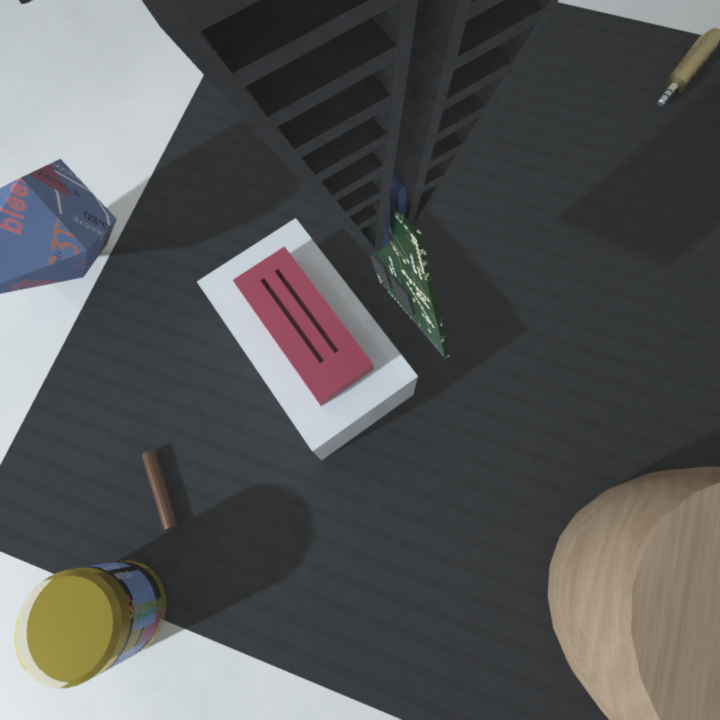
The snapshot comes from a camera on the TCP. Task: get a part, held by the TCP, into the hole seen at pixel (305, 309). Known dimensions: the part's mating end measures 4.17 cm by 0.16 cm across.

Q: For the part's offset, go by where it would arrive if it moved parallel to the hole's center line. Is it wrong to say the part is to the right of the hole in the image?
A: No
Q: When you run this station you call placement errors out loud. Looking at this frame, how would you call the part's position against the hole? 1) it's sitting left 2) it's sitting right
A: 2
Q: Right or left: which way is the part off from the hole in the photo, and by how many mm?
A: Right, 38.5 mm
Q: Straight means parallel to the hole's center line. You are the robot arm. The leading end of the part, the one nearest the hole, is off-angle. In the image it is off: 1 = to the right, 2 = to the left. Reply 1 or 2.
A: 1
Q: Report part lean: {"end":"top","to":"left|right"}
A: {"end":"top","to":"left"}
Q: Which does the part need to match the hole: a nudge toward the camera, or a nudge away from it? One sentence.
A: It needs a nudge away from the camera.
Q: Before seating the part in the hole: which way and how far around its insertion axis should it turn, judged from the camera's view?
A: counterclockwise 2.6°
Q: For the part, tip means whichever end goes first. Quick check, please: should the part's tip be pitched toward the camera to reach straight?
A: No
